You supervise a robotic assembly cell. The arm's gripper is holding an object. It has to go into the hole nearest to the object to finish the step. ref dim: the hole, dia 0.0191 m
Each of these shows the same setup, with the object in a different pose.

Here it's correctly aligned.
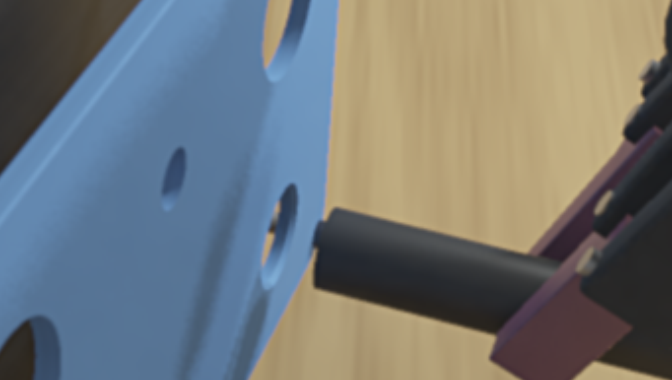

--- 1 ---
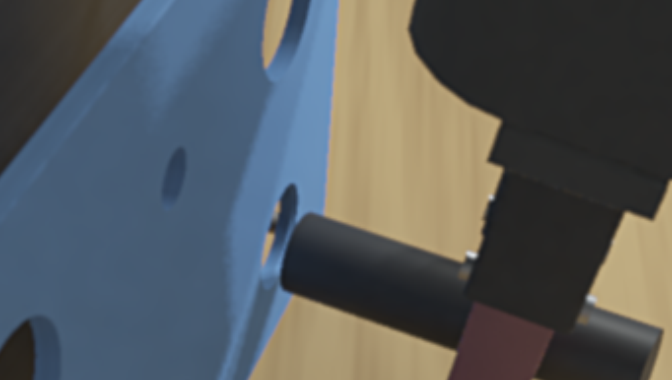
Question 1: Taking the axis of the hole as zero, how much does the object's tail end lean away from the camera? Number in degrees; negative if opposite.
-6
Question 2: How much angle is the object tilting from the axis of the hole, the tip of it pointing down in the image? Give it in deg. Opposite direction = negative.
-4
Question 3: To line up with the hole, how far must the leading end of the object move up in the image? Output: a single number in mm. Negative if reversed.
2.0
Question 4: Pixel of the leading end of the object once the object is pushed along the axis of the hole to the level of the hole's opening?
(279, 247)

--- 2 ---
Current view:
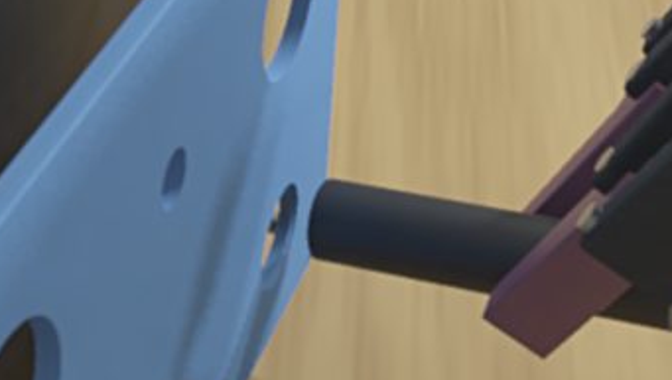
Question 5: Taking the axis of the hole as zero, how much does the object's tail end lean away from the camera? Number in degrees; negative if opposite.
-11
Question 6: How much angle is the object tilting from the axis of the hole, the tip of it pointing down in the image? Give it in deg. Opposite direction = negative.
3
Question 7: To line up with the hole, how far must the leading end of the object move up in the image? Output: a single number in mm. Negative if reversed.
-5.3
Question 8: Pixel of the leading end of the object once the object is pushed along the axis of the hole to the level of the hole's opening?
(294, 211)

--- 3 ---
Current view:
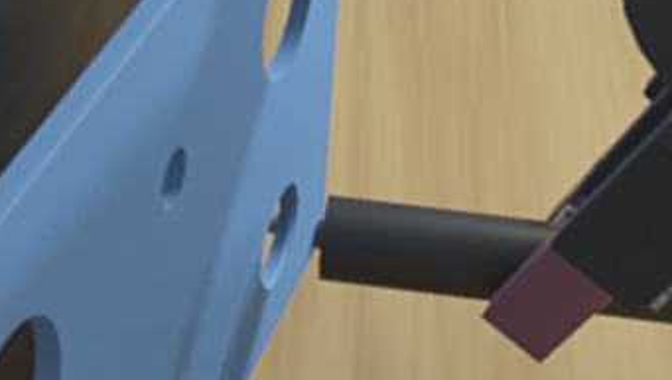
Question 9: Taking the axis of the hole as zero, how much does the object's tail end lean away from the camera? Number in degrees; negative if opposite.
8
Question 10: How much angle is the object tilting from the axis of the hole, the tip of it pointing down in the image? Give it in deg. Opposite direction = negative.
7
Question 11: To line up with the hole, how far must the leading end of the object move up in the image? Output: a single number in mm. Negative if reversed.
-1.8
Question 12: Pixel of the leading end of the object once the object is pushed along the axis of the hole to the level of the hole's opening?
(278, 225)
